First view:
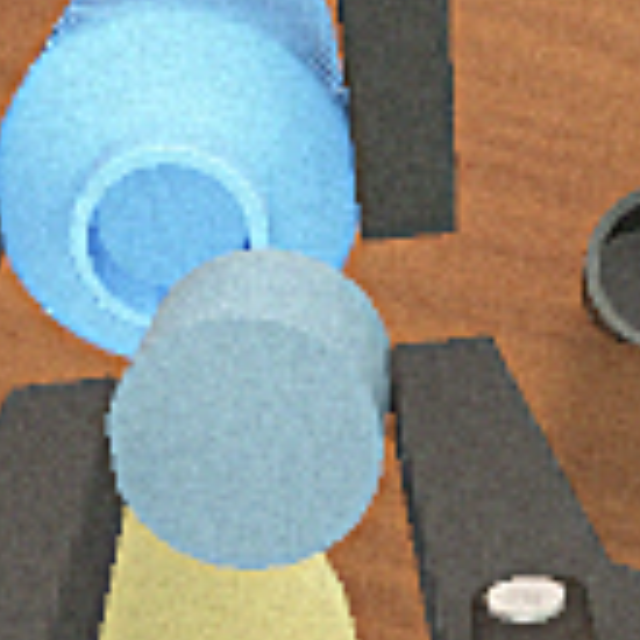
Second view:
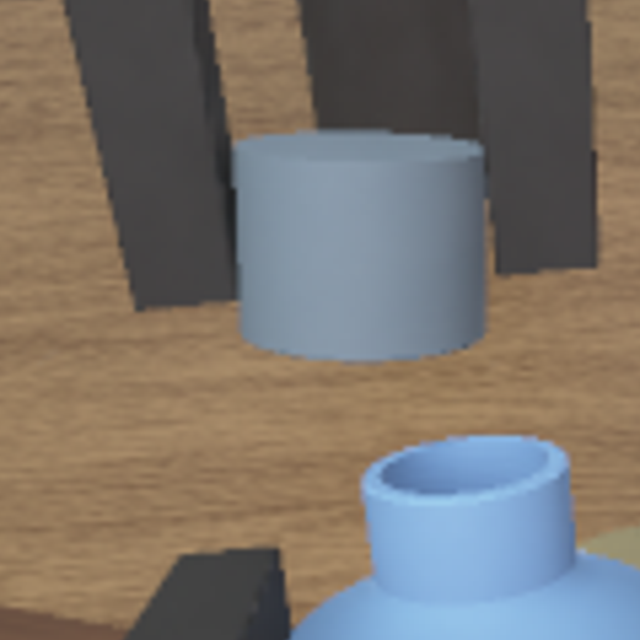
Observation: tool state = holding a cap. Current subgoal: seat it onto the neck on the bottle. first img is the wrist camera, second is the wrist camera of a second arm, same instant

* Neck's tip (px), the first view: (169, 242)
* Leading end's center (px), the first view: (268, 365)
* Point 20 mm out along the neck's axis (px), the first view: (157, 312)
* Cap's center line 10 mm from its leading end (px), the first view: (255, 409)
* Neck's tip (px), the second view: (464, 465)
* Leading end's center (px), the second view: (364, 333)
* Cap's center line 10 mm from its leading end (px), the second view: (363, 229)
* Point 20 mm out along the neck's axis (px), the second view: (440, 253)
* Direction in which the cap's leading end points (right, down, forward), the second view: [-0.04, 0.95, 0.30]
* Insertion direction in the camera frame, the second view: [0.08, 0.95, 0.31]
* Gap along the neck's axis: 11.2 mm
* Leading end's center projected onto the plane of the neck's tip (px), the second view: (379, 445)
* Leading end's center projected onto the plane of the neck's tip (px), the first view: (268, 323)
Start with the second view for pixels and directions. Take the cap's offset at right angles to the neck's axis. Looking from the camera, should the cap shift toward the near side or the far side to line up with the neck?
Near side
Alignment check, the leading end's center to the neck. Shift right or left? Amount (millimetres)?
7.8 mm right
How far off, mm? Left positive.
7.8 mm
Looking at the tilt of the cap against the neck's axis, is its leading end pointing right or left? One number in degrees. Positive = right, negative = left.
-7
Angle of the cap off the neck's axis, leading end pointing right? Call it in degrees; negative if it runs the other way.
-7
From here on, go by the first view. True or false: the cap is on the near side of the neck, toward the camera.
False
